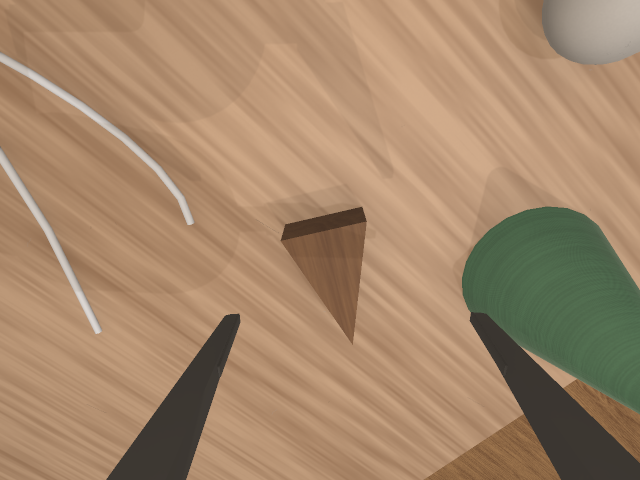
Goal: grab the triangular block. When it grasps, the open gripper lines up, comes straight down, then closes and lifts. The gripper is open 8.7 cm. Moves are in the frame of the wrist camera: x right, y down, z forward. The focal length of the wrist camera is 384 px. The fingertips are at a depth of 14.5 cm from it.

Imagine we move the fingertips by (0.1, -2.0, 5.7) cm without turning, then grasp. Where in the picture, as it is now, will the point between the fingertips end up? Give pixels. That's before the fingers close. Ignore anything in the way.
(346, 257)

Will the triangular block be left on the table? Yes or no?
No

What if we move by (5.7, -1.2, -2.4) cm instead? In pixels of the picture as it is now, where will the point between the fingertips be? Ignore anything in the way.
(540, 293)

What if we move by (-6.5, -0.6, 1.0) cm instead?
(190, 297)

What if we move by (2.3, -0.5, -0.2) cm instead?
(416, 305)

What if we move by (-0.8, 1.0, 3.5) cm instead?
(330, 324)

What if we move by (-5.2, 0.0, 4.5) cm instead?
(240, 298)

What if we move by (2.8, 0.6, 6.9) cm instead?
(393, 303)

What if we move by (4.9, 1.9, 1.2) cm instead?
(471, 357)
